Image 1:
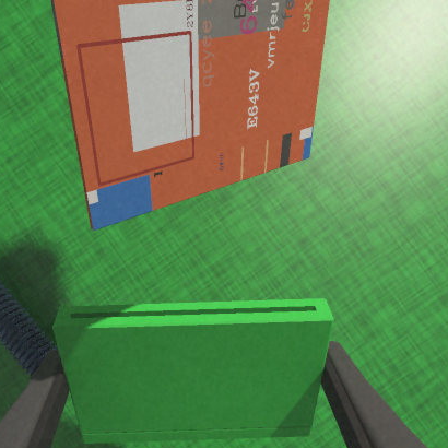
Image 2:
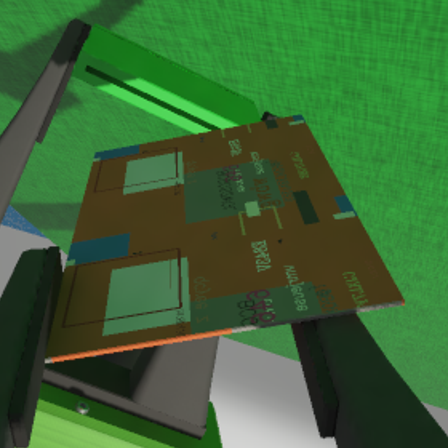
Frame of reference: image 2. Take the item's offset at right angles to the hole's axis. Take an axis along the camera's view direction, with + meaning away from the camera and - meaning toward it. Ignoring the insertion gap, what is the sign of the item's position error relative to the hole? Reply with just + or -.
-

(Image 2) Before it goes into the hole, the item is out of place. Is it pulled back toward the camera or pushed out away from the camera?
Pulled back

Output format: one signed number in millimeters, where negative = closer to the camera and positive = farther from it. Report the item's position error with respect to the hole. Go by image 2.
-1.0

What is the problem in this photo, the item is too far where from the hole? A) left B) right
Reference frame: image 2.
B

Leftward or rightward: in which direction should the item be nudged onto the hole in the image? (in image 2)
Leftward

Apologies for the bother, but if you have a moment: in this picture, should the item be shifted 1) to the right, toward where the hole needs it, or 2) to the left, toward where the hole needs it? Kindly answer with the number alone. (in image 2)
2

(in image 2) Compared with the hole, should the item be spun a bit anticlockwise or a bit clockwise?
clockwise

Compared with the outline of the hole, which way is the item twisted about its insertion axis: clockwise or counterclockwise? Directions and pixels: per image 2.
It's twisted counterclockwise.

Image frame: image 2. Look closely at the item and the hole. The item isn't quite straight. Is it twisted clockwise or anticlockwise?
anticlockwise

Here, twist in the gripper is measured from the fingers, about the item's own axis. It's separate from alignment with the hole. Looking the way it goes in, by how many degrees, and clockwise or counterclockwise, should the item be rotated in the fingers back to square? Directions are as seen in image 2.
It should be rotated 9.7° clockwise back to square.

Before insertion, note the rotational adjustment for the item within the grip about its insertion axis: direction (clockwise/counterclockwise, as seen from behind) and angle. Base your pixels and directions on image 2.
Clockwise, 9.7°

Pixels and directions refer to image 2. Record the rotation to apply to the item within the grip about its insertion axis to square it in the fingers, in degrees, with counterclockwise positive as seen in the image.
-9.7°
